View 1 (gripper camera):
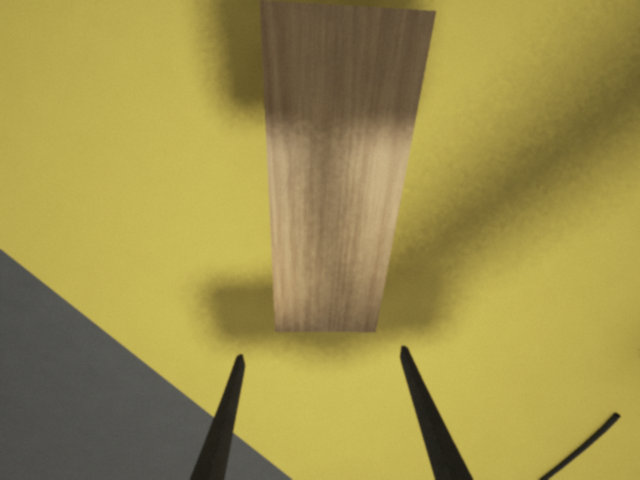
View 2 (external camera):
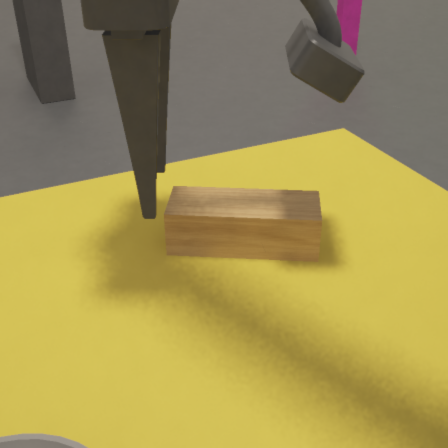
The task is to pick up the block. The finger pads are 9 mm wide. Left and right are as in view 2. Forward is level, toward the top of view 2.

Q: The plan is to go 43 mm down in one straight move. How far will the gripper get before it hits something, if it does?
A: About 38 mm
